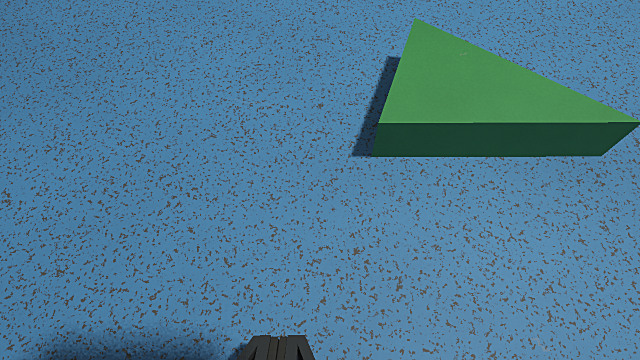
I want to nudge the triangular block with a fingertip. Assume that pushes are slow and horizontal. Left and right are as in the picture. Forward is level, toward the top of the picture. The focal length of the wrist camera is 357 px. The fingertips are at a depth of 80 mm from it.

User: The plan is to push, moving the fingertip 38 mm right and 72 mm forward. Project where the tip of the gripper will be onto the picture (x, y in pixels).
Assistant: [410, 99]

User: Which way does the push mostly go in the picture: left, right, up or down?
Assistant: up

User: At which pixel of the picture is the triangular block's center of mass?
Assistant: [464, 102]

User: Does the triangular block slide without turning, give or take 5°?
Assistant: No.

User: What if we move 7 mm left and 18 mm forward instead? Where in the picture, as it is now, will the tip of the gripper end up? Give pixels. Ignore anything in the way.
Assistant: [253, 265]

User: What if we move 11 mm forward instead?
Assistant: [282, 292]

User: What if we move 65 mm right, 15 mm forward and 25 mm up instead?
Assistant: [624, 238]

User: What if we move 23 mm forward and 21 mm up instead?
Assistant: [274, 209]
